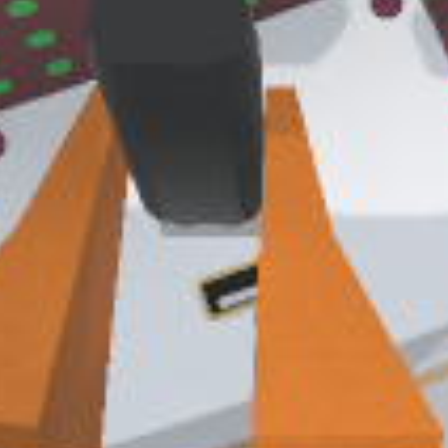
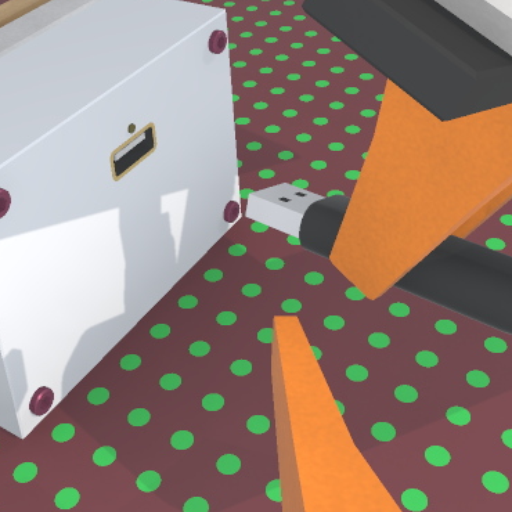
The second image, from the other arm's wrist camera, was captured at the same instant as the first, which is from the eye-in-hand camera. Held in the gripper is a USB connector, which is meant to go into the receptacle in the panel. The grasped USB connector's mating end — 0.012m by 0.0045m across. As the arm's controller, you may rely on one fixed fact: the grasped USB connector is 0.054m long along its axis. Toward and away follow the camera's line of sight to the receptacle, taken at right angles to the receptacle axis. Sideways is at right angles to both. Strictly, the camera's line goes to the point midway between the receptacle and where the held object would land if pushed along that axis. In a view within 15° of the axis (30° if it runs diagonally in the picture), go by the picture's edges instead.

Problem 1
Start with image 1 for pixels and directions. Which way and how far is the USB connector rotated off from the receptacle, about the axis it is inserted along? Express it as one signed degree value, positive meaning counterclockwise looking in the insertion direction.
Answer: -20°
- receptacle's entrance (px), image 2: (134, 151)
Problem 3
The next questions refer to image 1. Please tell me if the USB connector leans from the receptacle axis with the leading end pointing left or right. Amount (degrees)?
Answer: left, 5°
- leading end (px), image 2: (265, 198)
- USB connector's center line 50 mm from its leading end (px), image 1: (172, 40)
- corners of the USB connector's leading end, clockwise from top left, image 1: (163, 202), (260, 203), (260, 238), (161, 236)
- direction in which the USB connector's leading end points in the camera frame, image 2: [-0.76, -0.23, 0.60]
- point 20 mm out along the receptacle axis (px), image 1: (227, 252)
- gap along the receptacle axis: 30.6 mm
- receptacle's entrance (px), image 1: (247, 286)
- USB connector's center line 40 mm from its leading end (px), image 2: (471, 278)
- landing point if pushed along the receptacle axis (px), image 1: (244, 277)
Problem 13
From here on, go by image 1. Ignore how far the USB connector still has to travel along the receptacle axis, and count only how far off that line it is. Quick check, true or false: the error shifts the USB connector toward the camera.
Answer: False
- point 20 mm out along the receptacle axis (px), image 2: (216, 177)
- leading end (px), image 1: (211, 220)
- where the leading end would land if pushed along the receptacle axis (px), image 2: (134, 157)
